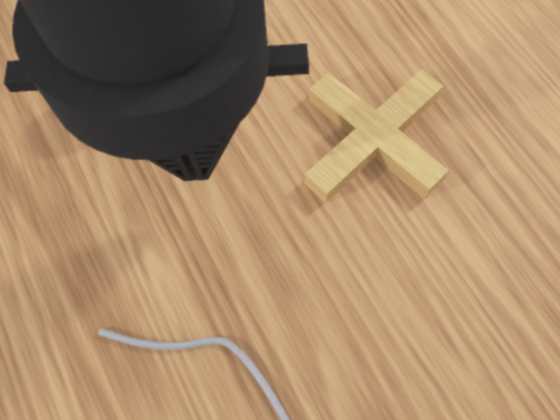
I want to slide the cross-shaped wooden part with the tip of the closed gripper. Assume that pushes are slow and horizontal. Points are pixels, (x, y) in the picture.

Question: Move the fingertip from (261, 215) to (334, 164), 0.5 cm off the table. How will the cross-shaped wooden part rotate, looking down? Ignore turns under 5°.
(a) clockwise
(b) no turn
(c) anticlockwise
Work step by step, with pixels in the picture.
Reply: In the picture, it goes mostly right.
The center of mass is at (375, 134).
The push's line passes through the center of mass.
Pushing right, through the center of mass, slides it with almost no turn.
Answer: b
